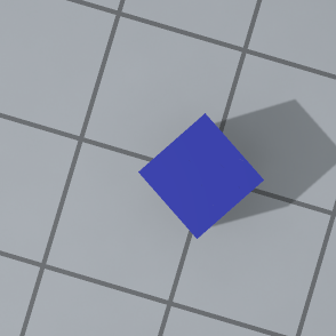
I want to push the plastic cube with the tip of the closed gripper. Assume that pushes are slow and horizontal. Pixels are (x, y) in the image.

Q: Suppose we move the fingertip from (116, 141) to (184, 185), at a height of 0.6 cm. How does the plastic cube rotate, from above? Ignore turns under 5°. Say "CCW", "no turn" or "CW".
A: CCW

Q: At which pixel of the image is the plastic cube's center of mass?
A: (205, 176)

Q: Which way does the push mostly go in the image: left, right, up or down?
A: right
